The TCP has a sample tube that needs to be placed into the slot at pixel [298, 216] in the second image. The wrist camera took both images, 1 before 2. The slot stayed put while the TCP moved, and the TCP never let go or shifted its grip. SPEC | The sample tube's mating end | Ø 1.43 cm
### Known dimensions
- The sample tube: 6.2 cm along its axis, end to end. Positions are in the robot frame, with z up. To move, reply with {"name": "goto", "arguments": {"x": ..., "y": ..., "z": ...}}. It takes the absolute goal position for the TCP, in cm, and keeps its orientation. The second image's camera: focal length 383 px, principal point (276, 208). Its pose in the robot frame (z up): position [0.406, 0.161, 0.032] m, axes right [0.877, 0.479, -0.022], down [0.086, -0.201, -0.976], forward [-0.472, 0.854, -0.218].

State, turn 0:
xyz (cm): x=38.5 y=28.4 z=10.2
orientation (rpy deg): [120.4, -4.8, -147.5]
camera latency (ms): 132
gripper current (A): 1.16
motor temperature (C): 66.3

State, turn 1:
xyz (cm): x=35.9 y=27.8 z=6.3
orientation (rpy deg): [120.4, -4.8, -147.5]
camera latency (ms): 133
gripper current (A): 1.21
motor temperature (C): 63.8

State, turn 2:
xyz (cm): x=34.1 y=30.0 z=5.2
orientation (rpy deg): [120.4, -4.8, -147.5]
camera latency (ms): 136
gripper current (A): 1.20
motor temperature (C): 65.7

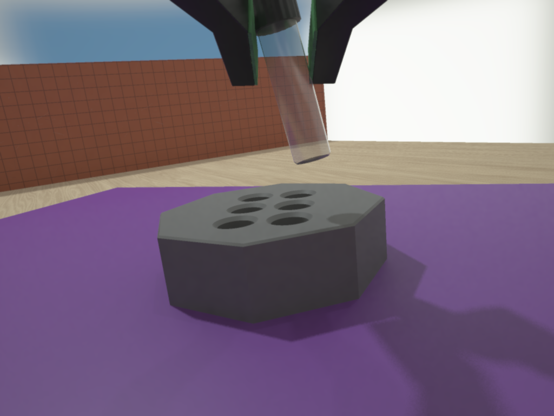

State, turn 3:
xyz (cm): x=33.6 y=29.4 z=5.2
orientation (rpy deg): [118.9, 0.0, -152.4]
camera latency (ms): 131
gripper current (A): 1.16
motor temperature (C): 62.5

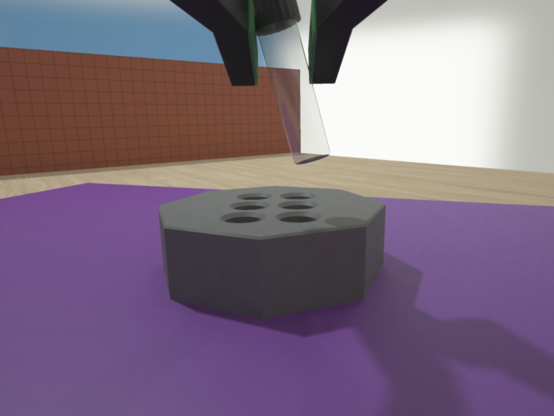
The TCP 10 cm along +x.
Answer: {"name": "goto", "arguments": {"x": 43.6, "y": 29.4, "z": 5.2}}
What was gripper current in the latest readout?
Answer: 1.16 A
